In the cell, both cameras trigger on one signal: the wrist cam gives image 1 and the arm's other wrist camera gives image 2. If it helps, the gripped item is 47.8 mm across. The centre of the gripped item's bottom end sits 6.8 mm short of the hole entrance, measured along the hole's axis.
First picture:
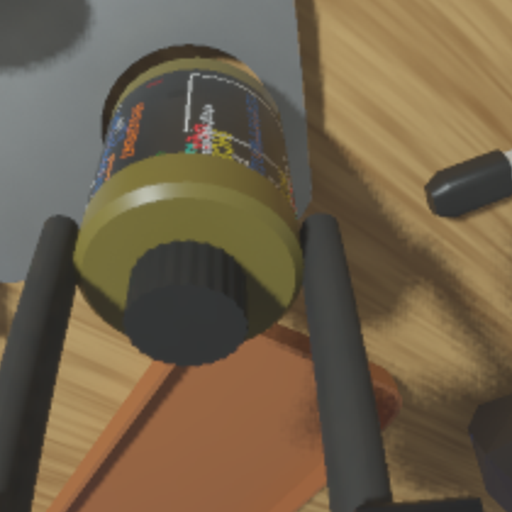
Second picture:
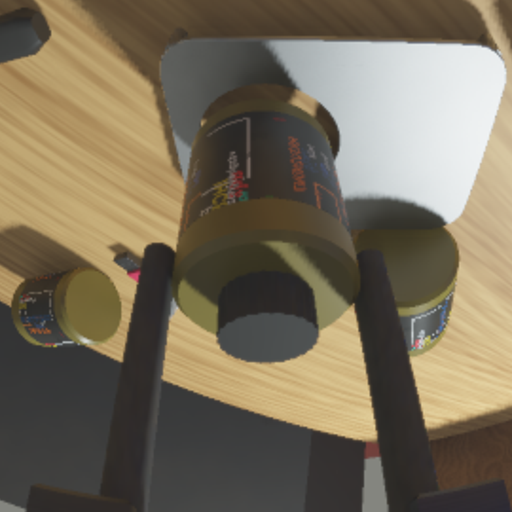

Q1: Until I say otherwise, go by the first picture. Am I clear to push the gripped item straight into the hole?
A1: Not yet. Tilt the gripped item's rear end 9° to the right and 7° toward the viewer, pivoting on its leading end. Move the gripped item 0.0023 m to the left. Then push it straight in.
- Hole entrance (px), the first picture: (187, 127)
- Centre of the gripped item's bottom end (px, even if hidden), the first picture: (196, 132)
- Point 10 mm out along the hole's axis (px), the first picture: (190, 140)
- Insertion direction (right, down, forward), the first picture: [-0.12, -0.56, 0.82]
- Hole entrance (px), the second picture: (269, 141)
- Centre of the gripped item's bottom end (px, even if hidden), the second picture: (260, 156)
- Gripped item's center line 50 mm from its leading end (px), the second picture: (265, 269)
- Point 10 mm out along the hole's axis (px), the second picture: (266, 161)
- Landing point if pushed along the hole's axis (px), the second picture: (263, 142)
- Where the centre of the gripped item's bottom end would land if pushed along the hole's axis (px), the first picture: (194, 124)

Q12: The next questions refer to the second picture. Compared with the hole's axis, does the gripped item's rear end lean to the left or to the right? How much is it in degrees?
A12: Right, 7°

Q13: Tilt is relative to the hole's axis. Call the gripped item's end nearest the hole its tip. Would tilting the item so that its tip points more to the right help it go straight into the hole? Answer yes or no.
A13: yes
